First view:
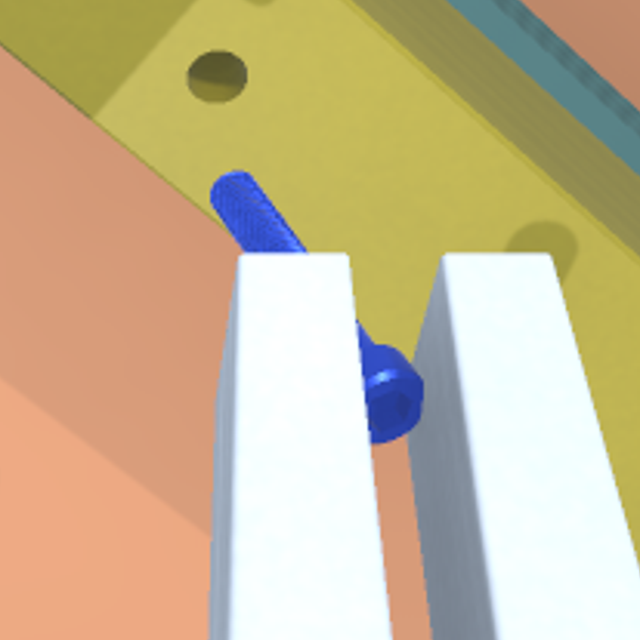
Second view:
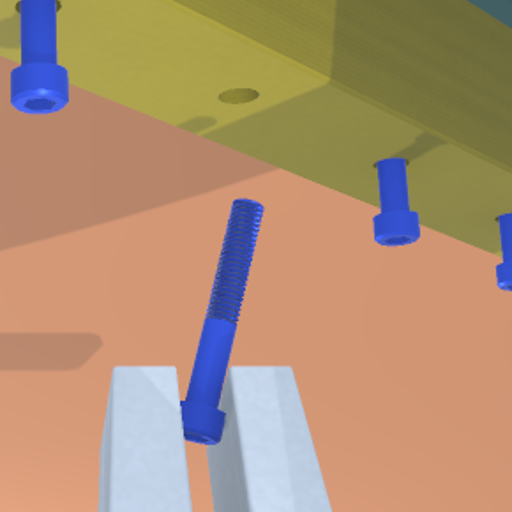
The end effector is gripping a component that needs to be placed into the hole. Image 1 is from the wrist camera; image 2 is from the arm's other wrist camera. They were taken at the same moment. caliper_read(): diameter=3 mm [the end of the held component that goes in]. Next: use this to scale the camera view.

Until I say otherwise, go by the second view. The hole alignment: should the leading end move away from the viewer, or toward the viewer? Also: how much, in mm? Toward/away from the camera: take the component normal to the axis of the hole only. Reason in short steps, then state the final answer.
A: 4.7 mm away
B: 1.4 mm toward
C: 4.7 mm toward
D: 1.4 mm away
The second view: leading end at (248, 204), hole at (238, 96)
The first view: leading end at (232, 191), hole at (217, 77)
Let g be the gap along the axis, d the offset away from the second view's camera, and s the offset to the right in the second view
s ≈ 0.4 mm
In the second view it looks 9.8 mm out along the axis: 0.92 g + 0.38 d = 9.8
In the first view it looks 6.7 mm out along the axis: 0.49 g - 0.87 d = 6.7
Solving: g = 11.2 mm, d = -1.4 mm
Answer: D
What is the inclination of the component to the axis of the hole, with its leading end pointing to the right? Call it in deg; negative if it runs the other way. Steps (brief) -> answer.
Leading end at (248, 204)
20 mm back along its center line: (199, 414)
If it were straight, that would be at (260, 422)
The difference has a component of 60.5 px to the left
At about 11.65 px/mm, that's 60.5 / 11.65 = 5.2 mm
Its rear end leans asin(5.2 / 20) = 15° that way, so its leading end points to the right
Answer: +15
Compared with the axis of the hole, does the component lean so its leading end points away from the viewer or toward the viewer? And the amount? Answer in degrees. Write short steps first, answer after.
If it were straight, the component would be seen about 72° from end-on
It's seen about 69° from end-on
Its rear end leans 72 - 69 = 3° toward the viewer, so its leading end points away from the viewer
Answer: 3 degrees away
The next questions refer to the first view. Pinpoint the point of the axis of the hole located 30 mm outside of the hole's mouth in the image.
(269, 356)
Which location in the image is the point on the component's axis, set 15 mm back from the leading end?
(333, 333)
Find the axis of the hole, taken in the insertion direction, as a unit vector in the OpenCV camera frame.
[0.00, -0.50, 0.86]
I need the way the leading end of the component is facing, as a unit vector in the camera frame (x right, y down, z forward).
[-0.27, -0.49, 0.83]
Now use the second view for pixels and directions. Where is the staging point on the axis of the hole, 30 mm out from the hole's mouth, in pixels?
(255, 411)
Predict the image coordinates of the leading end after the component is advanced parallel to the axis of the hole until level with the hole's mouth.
(242, 89)
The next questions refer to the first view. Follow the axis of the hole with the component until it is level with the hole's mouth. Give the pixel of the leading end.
(215, 97)
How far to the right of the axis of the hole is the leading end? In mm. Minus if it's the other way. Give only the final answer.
-0.4
